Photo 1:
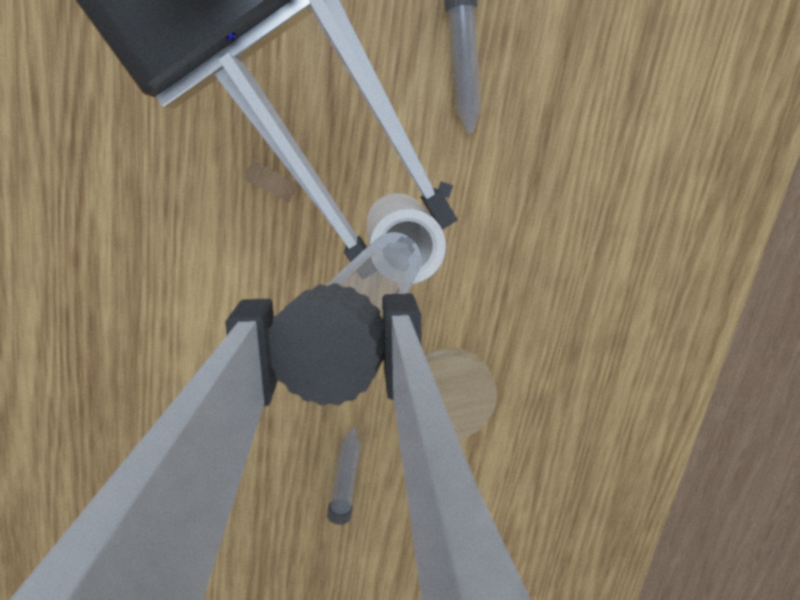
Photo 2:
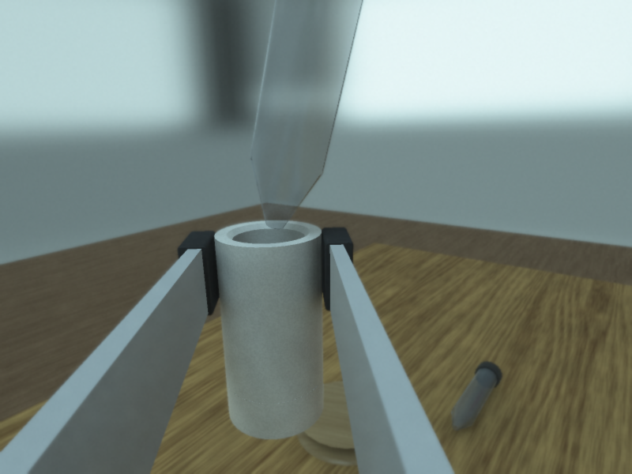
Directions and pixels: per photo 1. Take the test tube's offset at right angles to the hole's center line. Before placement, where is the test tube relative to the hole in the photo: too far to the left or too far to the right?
It's too far to the left.
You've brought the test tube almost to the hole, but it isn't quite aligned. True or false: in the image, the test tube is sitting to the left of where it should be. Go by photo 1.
True
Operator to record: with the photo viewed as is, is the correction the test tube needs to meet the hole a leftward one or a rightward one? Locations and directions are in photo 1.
Rightward
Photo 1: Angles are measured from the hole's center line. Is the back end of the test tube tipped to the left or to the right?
left
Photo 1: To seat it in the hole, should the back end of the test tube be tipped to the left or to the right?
right
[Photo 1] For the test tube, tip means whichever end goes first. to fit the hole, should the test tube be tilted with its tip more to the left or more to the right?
left
